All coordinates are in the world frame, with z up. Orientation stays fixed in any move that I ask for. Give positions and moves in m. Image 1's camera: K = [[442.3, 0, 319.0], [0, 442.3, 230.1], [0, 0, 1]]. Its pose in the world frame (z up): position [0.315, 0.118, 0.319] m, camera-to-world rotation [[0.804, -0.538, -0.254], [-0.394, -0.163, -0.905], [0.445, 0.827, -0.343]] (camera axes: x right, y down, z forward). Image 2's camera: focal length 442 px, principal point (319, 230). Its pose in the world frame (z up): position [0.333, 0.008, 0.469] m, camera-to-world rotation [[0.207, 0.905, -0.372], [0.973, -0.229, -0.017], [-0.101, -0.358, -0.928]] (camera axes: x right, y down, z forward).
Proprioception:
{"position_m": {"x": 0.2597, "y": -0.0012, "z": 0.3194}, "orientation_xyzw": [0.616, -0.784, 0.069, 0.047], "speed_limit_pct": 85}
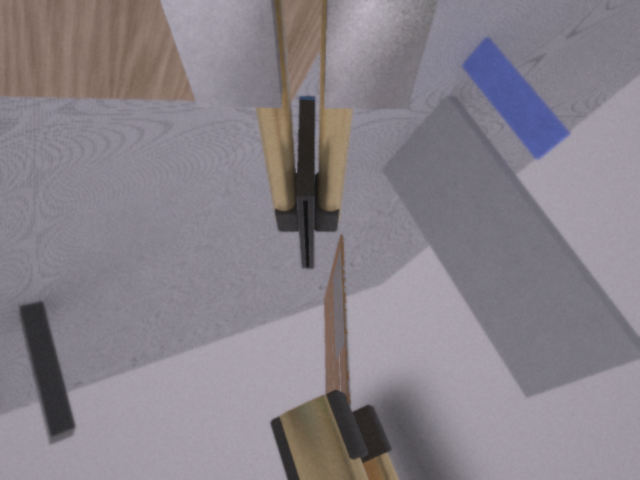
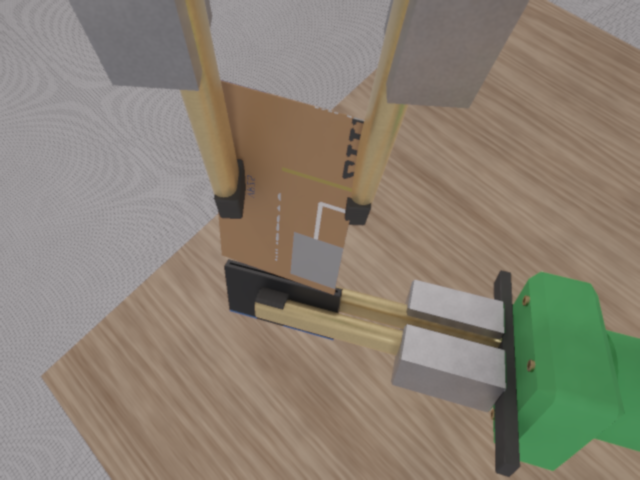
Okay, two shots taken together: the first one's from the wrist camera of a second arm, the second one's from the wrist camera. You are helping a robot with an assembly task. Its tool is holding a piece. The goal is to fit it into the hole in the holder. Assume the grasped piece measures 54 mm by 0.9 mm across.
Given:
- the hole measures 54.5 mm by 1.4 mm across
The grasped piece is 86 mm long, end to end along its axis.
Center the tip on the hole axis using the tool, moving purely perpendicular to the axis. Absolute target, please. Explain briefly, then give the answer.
Now at {"x": 0.2597, "y": -0.0012, "z": 0.3194}
Move by {"x": -0.0069, "y": 0.0033, "z": -0.0038}
x: 0.2597 - 0.0069 = 0.2528
y: -0.0012 + 0.0033 = 0.0021
z: 0.3194 - 0.0038 = 0.3156
=> {"x": 0.2528, "y": 0.0021, "z": 0.3156}
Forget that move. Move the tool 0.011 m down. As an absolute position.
{"x": 0.2597, "y": -0.0012, "z": 0.3084}
